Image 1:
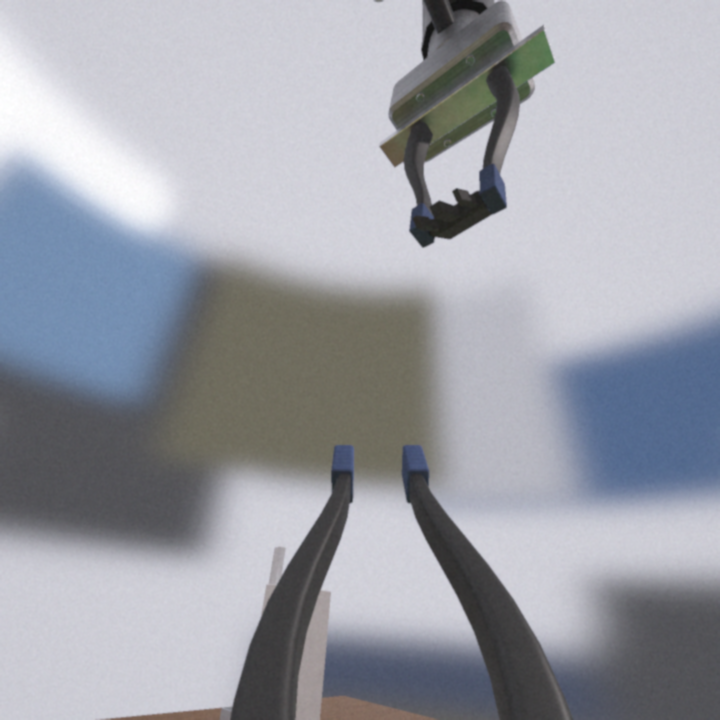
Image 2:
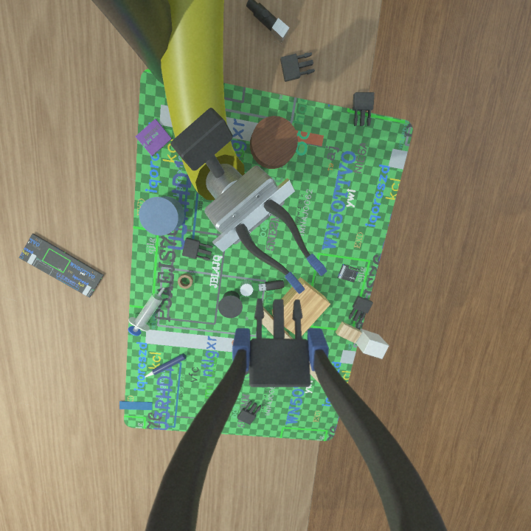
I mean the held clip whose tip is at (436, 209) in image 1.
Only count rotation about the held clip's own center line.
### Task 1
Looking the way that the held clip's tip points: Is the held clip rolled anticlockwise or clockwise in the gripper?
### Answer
clockwise

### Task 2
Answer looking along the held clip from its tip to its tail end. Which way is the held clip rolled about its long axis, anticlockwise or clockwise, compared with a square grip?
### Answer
anticlockwise

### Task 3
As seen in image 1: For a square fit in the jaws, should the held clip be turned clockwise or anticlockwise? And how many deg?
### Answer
clockwise, 6°

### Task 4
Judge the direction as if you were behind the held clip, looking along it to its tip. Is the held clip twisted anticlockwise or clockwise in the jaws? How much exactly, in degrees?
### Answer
clockwise, 6°
